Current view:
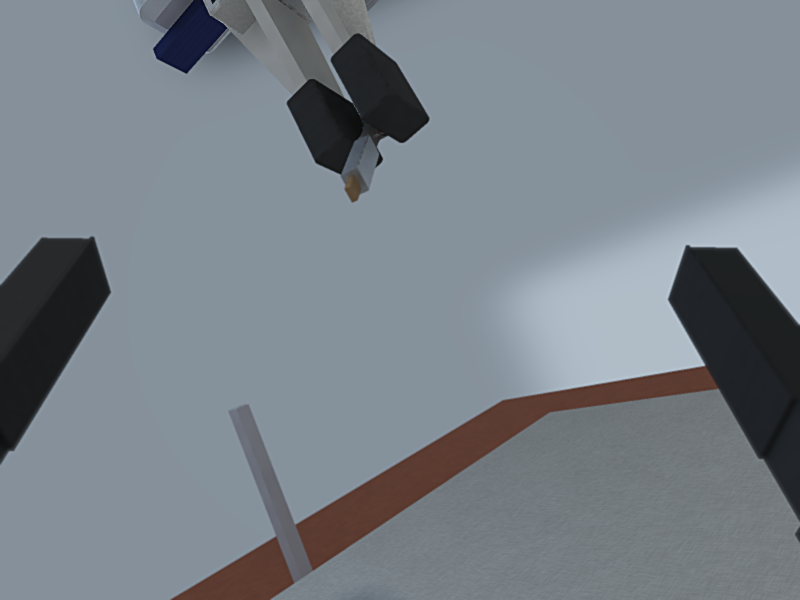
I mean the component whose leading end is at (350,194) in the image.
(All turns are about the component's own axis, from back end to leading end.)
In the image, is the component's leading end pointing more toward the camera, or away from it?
toward
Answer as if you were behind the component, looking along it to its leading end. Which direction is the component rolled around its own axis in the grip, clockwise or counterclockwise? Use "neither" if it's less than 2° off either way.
counterclockwise
